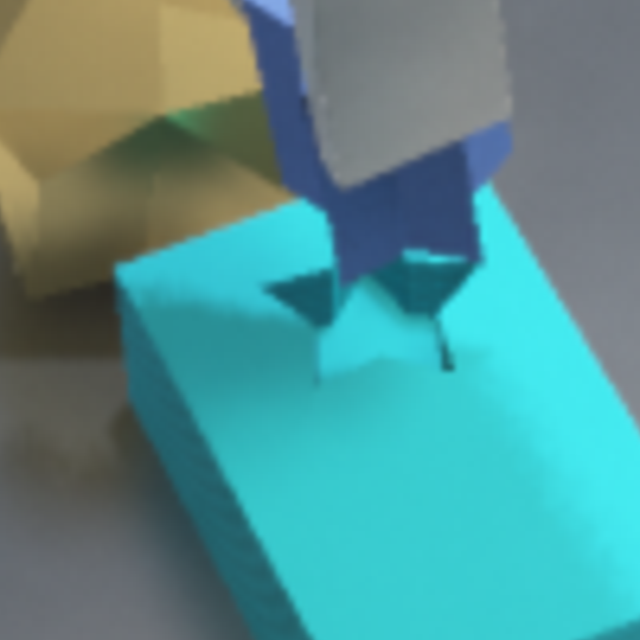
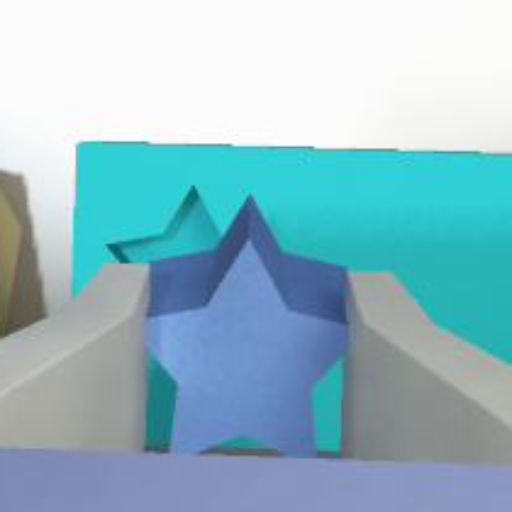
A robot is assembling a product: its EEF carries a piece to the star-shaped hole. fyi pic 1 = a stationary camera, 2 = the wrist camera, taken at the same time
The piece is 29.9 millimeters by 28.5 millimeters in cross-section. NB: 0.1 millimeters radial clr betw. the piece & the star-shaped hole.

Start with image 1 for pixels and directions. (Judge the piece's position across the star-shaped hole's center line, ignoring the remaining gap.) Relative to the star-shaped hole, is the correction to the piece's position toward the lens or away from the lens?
Away from the lens
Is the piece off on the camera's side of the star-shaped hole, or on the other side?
the camera's side
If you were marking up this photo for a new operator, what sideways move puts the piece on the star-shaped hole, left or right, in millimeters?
Left, 4.3 mm
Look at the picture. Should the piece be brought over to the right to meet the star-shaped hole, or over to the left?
left
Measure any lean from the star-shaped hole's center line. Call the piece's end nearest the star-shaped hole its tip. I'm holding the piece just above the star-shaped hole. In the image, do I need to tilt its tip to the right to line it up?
No
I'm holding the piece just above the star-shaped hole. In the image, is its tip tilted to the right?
Yes
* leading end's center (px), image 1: (402, 198)
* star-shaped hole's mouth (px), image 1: (374, 304)
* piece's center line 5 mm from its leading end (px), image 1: (397, 174)
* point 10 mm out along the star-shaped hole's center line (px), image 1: (371, 257)
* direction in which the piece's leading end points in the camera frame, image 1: [0.16, 0.64, 0.75]
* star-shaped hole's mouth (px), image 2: (190, 275)
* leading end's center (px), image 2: (247, 296)
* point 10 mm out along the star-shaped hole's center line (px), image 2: (188, 282)
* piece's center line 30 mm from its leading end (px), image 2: (245, 346)
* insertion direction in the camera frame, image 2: [0.01, 0.05, 1.00]
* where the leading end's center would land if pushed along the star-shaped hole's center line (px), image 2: (246, 273)
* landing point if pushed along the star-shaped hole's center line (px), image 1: (409, 353)
